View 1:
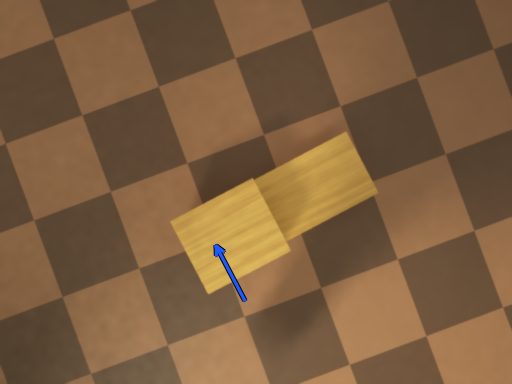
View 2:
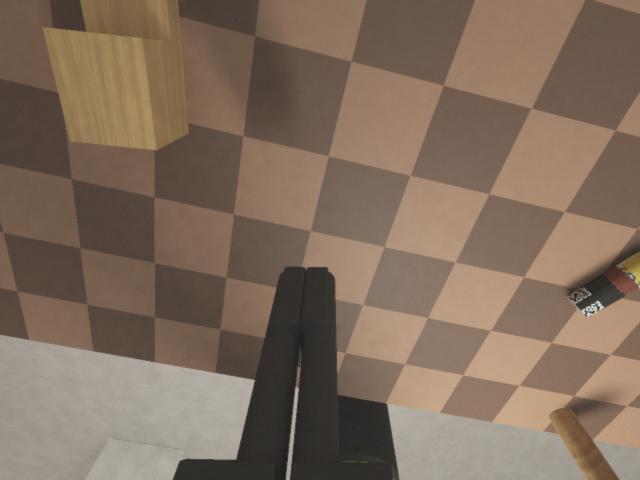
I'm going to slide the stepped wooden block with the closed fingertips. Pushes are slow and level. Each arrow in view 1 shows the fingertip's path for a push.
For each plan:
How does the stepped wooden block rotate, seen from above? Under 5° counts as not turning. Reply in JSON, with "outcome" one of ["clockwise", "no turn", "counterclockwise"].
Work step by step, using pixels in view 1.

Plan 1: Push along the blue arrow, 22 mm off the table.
Center of mass: [258, 217]
Path: [244, 300] to [216, 246]
Looking along the push, its line passes 28 mm left of the center of mass.
Pushing on the left turns it clockwise.
Answer: {"outcome": "clockwise"}
